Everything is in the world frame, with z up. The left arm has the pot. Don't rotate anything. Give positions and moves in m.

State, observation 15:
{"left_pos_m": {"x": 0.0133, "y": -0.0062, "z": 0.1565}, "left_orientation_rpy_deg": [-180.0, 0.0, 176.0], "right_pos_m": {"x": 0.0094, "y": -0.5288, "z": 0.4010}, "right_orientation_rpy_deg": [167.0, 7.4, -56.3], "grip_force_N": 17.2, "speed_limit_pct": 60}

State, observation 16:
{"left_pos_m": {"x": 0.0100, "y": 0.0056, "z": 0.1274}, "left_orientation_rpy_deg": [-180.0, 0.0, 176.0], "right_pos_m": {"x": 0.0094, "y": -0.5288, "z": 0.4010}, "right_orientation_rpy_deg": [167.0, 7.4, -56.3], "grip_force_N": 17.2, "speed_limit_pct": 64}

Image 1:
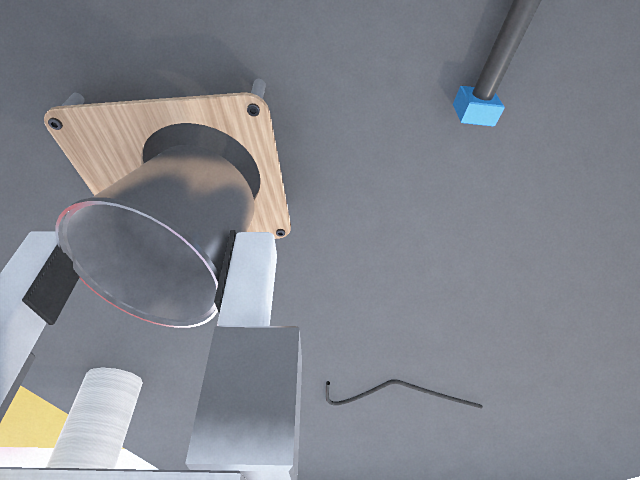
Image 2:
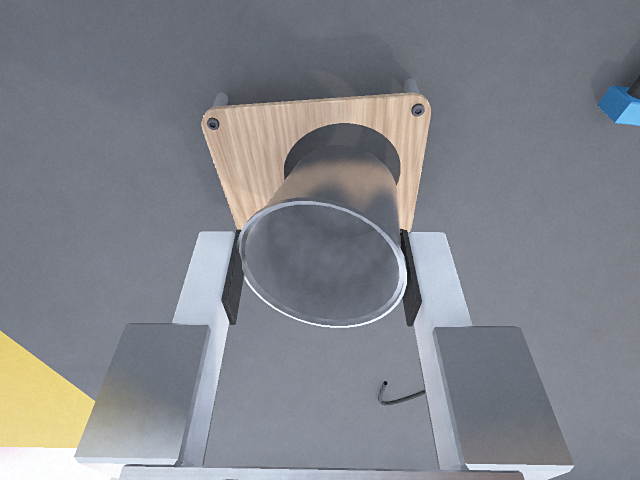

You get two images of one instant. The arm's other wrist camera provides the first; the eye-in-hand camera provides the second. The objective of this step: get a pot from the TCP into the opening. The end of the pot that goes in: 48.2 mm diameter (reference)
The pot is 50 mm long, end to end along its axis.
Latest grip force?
17.2 N
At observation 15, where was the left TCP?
{"x": 0.0133, "y": -0.0062, "z": 0.1565}
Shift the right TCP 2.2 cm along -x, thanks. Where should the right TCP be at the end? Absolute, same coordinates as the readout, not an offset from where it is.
{"x": -0.0126, "y": -0.5288, "z": 0.4010}
